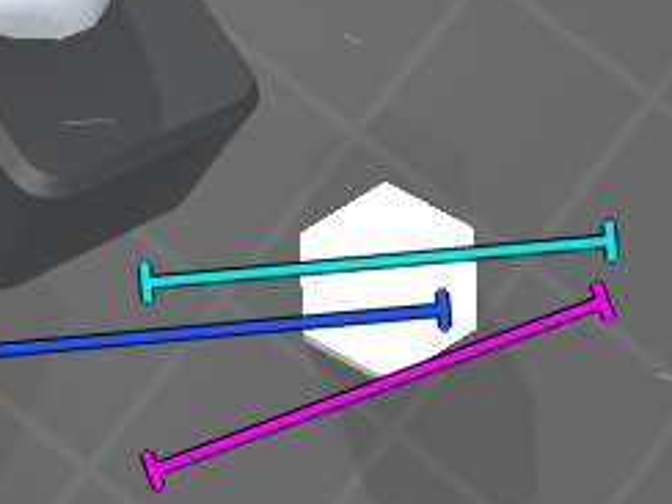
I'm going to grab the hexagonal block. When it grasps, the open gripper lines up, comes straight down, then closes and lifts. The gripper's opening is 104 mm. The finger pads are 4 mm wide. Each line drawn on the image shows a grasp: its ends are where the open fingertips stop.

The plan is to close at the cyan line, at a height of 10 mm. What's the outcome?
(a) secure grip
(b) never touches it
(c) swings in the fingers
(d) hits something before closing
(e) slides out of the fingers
a
